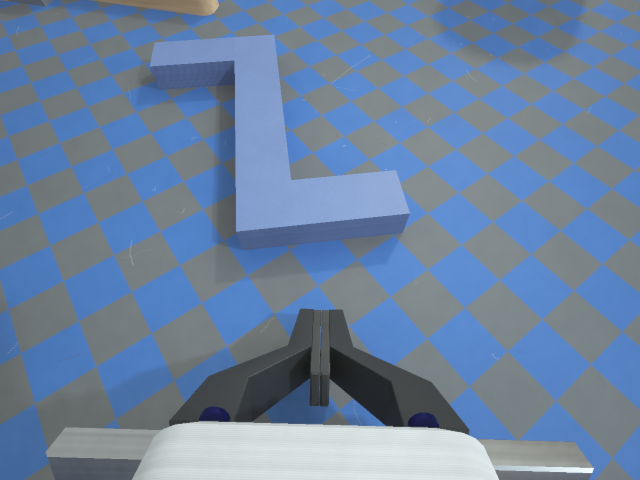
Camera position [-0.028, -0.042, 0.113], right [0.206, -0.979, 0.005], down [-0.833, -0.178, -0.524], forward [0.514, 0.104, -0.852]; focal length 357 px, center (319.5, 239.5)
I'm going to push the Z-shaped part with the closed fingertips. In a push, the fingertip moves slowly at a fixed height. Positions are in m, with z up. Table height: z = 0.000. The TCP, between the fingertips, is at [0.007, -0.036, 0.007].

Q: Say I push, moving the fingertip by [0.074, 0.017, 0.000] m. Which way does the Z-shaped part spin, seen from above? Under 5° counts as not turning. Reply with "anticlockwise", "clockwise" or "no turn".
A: anticlockwise

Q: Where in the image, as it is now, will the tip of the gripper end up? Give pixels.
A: [316, 146]
